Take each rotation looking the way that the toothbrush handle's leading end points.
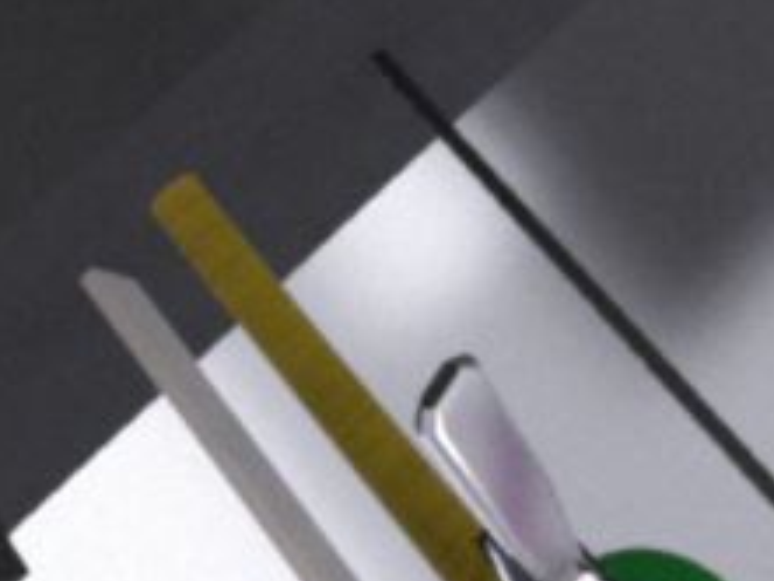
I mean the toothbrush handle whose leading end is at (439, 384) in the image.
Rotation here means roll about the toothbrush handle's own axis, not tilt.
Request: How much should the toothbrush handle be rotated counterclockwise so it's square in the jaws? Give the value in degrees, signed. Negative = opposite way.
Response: 15
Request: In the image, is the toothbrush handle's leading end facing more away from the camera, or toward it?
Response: Toward
